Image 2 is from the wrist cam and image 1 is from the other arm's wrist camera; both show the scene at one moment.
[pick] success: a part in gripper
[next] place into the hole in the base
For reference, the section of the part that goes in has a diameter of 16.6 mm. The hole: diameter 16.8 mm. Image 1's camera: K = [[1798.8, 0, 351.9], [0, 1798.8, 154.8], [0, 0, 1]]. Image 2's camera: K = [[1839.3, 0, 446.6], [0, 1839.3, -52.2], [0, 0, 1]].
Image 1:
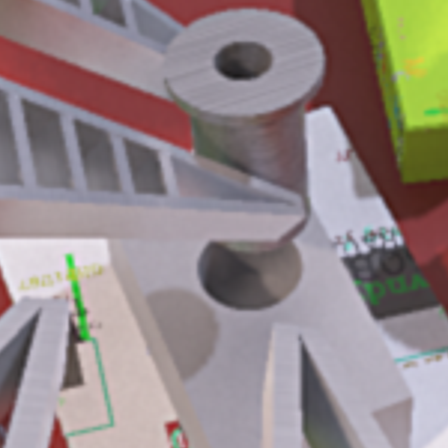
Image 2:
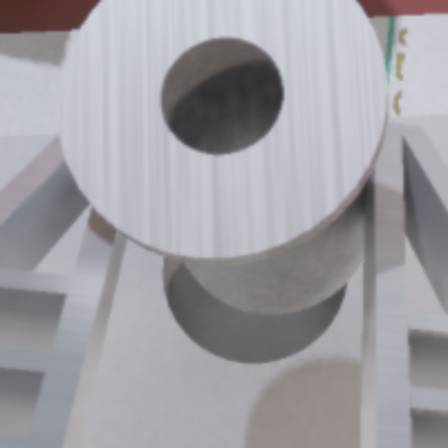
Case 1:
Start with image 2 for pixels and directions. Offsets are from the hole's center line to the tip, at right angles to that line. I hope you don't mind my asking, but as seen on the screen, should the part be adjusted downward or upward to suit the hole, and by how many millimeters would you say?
Downward, 1.0 mm
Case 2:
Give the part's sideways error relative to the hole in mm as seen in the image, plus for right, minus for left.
+1.7 mm
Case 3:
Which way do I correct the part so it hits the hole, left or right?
left
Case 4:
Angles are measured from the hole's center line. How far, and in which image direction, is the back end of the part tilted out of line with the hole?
7° to the left
